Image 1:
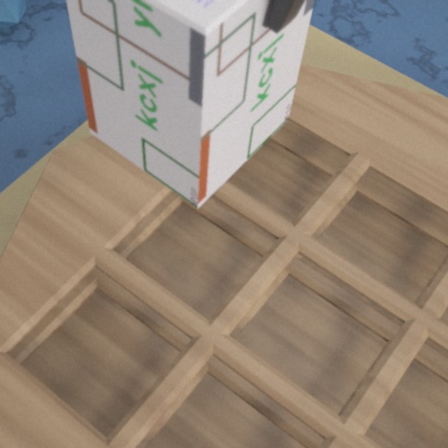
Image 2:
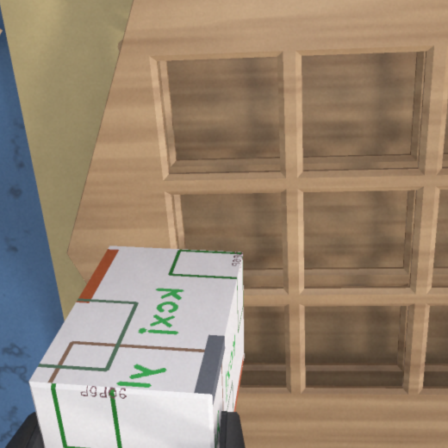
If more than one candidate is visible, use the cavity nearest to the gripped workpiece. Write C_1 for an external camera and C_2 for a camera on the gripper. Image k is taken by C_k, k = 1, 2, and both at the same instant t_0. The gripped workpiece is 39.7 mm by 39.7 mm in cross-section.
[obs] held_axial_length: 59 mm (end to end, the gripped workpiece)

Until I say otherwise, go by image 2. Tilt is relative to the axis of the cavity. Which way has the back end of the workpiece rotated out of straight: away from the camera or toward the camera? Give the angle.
Away from the camera, 4°
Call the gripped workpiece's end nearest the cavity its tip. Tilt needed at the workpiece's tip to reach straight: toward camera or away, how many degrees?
Away, 4°
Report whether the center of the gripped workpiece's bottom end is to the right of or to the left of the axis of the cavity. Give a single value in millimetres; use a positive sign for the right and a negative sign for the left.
-11.0
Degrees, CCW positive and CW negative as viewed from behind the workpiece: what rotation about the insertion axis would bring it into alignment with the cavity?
3°
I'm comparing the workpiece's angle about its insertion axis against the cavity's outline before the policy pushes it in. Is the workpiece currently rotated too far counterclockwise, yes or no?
No.
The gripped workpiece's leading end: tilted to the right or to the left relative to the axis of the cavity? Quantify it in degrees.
1° right
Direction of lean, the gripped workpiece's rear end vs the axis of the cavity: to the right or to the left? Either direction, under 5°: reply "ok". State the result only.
ok
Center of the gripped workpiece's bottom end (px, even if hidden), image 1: (188, 127)
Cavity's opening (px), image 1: (196, 241)
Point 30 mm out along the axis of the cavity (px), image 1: (205, 187)
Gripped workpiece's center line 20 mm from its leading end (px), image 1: (190, 75)
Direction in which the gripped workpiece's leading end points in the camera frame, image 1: [0.04, 0.49, 0.87]
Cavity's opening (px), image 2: (228, 244)
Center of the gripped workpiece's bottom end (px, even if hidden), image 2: (180, 302)
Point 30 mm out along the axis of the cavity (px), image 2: (219, 285)
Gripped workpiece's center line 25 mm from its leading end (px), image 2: (161, 356)
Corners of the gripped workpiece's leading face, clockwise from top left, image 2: (113, 246), (240, 253), (241, 354), (126, 347)
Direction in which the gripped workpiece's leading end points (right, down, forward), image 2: [0.10, -0.47, 0.88]
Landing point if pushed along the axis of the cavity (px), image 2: (200, 237)
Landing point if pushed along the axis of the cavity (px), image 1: (177, 218)
